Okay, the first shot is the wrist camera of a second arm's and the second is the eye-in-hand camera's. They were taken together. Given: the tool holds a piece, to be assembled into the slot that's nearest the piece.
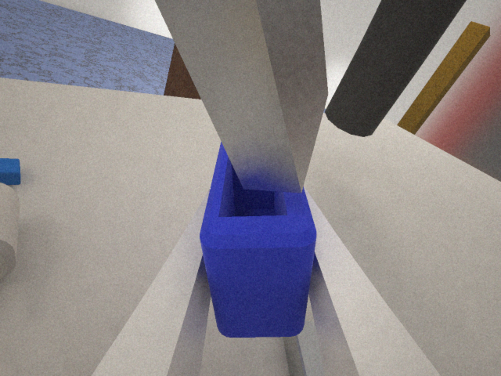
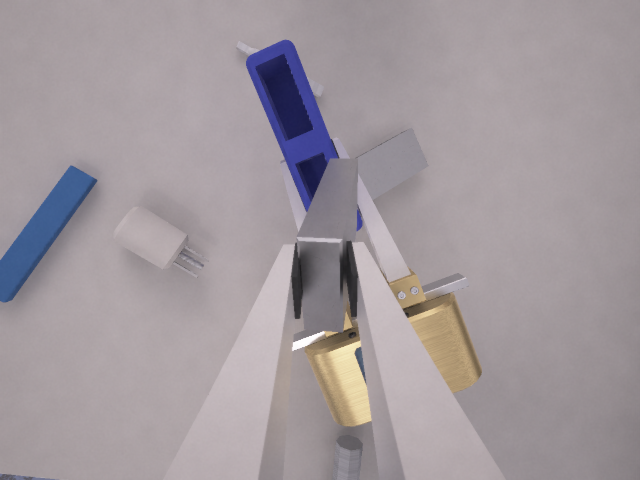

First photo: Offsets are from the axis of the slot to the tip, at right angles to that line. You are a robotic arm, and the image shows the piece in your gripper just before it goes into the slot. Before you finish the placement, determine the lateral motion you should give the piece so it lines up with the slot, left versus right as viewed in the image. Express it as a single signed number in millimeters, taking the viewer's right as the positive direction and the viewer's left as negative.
-10.8 mm
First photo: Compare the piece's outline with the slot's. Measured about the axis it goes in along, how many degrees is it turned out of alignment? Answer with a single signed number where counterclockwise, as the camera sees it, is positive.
-21 degrees
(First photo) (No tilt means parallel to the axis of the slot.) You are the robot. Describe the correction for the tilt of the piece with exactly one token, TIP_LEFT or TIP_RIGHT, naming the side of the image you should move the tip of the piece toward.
TIP_LEFT
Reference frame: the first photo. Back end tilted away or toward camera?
toward
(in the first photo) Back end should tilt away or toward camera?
away
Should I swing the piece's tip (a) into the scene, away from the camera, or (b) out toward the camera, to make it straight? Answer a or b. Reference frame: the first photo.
b
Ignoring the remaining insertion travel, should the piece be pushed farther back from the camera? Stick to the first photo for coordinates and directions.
Yes.
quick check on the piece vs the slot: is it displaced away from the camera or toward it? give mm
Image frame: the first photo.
toward the camera, 3.1 mm
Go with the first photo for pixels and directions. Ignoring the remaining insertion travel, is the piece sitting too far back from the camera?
No.
